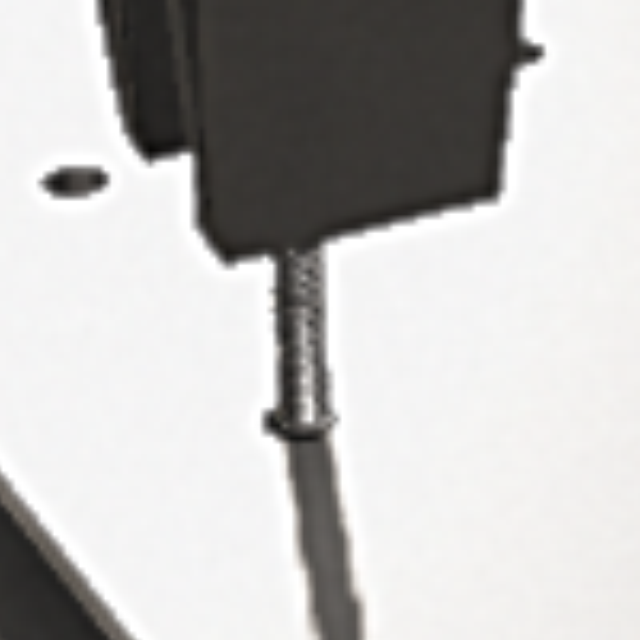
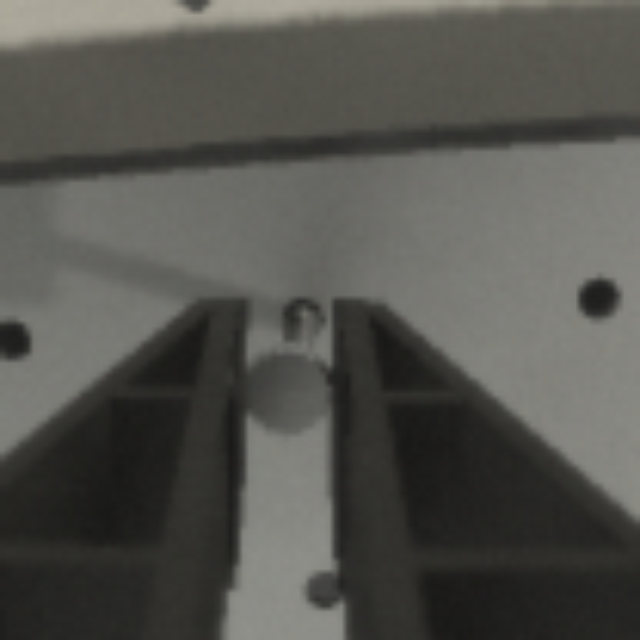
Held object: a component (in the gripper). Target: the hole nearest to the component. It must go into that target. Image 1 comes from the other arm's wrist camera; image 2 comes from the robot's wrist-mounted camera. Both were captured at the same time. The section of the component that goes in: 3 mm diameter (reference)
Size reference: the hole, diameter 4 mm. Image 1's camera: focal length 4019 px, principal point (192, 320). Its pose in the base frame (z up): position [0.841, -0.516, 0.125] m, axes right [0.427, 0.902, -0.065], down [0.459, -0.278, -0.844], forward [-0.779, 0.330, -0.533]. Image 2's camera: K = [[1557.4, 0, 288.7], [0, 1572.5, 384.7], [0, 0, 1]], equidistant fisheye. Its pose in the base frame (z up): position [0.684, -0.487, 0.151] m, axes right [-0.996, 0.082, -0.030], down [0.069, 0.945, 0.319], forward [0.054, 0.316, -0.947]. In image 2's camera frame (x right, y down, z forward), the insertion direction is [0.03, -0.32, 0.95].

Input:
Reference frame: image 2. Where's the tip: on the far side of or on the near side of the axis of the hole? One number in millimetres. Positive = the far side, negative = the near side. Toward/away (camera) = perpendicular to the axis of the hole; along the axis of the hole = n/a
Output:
0
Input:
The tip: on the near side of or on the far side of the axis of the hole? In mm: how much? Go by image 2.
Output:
0 mm
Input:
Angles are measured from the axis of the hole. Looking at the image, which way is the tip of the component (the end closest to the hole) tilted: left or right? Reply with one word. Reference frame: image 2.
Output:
right
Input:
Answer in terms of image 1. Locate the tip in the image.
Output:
(303, 415)
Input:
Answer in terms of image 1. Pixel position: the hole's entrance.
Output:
(298, 420)
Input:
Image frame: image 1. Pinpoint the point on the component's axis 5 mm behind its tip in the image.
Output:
(300, 332)
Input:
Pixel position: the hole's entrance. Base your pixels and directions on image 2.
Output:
(302, 319)
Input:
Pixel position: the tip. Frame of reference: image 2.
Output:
(302, 323)
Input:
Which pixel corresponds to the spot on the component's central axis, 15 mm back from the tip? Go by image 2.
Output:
(290, 374)
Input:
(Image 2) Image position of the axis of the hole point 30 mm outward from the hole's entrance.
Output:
(293, 435)
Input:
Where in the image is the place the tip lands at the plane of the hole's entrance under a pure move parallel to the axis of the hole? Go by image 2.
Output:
(302, 322)
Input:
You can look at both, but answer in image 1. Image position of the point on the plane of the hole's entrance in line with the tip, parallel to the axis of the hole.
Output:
(304, 418)
